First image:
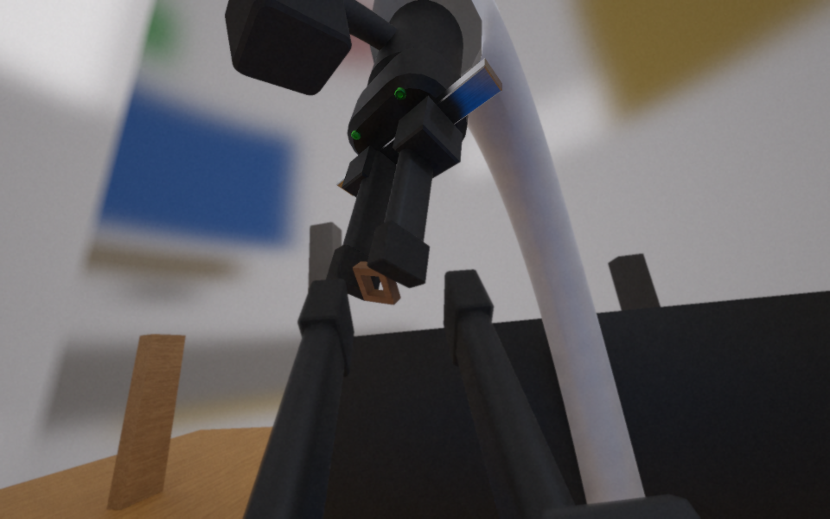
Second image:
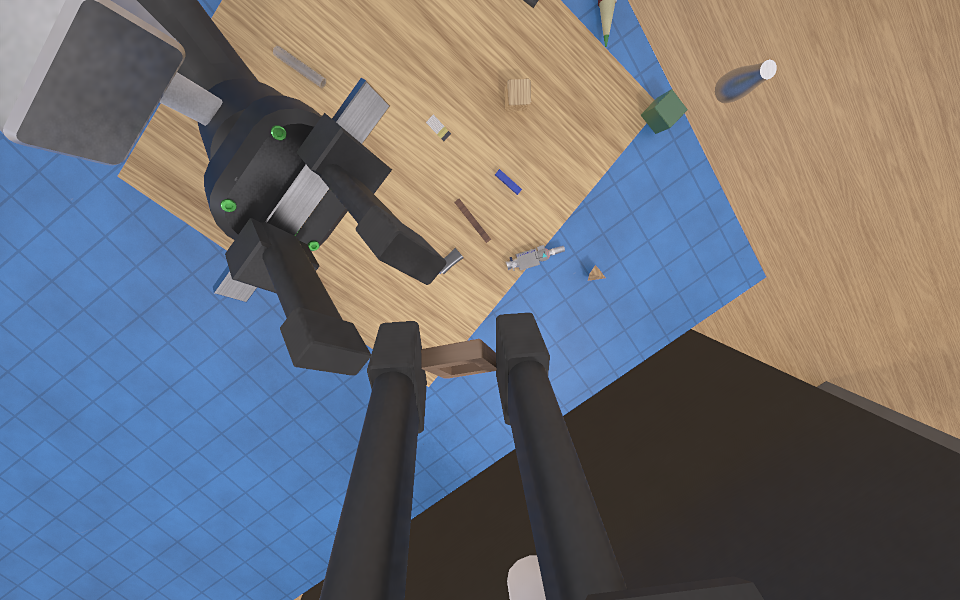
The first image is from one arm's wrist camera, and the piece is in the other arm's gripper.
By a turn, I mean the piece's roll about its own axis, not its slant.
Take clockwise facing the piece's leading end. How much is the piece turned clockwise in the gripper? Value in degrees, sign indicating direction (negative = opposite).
+19

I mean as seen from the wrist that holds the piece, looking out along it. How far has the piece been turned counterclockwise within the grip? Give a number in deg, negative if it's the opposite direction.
+19

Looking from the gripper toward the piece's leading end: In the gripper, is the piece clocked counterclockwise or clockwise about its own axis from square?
counterclockwise

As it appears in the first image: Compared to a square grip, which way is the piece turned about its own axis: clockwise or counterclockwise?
clockwise
